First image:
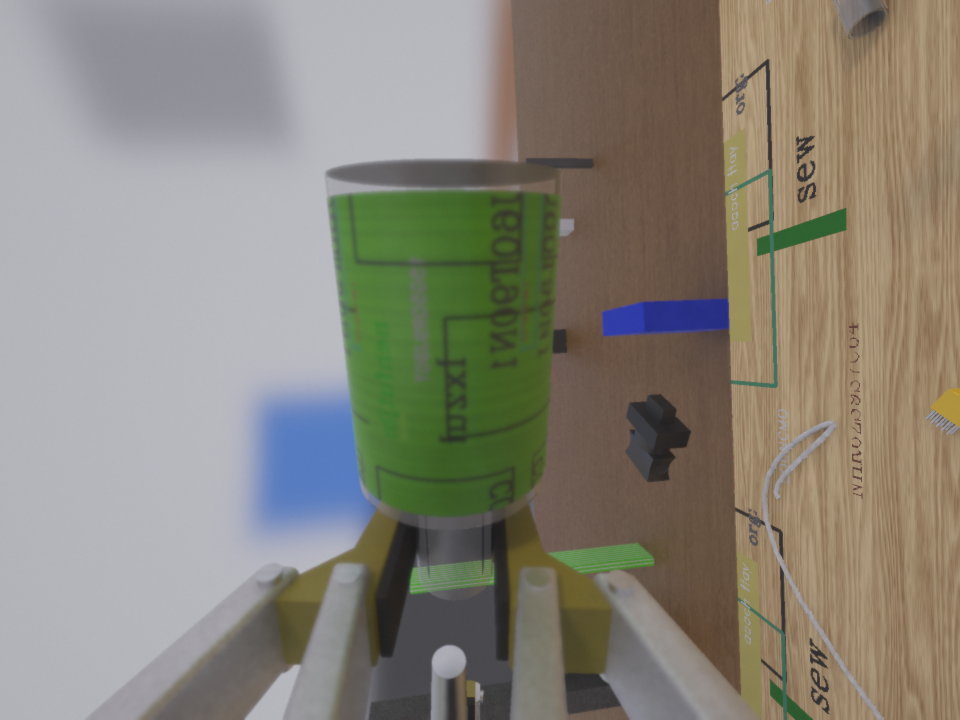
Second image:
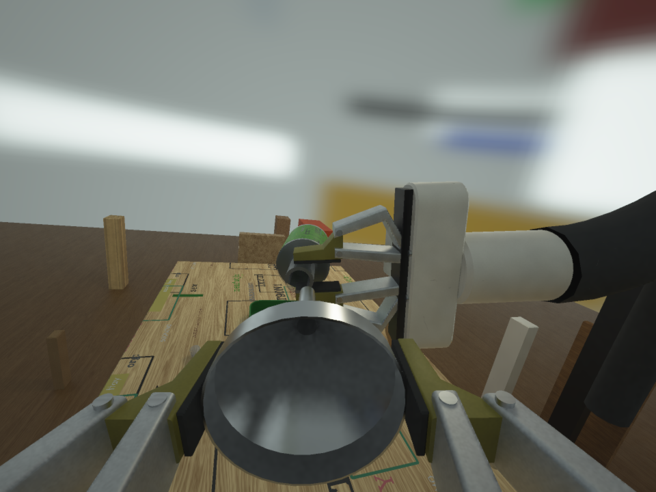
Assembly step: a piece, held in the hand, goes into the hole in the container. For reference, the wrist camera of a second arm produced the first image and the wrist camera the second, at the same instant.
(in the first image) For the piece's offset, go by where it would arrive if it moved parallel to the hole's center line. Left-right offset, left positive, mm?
3 mm
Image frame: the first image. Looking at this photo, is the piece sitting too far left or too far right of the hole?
It's sitting too far left.
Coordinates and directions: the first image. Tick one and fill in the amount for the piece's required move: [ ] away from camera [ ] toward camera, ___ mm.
Away from camera, 7 mm
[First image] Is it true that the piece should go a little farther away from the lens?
Yes
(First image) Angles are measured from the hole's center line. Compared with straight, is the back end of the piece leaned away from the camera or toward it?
Toward the camera
